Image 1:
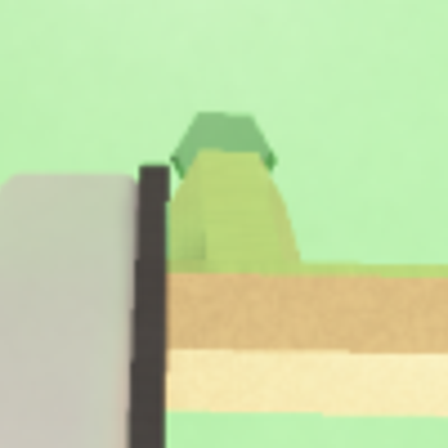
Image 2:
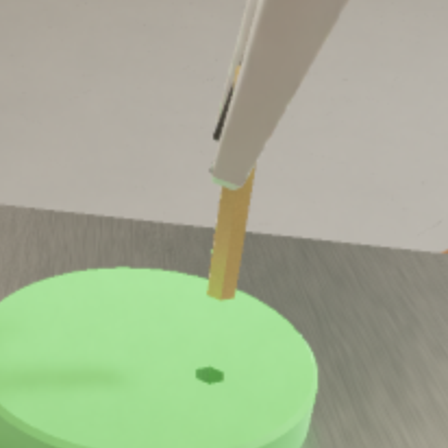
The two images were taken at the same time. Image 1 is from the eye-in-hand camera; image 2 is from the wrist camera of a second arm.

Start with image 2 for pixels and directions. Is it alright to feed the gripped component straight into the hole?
Yes. It's lined up and straight, so guide it straight in.
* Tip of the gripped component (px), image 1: (227, 200)
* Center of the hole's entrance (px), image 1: (223, 159)
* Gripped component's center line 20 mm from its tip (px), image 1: (235, 259)
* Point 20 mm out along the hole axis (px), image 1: (230, 202)
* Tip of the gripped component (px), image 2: (220, 294)
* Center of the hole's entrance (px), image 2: (209, 375)
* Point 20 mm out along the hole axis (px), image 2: (221, 291)
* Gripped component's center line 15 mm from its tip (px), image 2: (231, 224)
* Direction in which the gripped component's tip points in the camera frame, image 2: [-0.09, 0.83, 0.55]
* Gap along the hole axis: 20 mm
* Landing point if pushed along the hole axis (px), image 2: (209, 375)
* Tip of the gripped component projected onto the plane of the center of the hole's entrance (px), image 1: (221, 158)
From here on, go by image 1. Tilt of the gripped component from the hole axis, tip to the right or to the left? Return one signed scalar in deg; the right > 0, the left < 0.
0
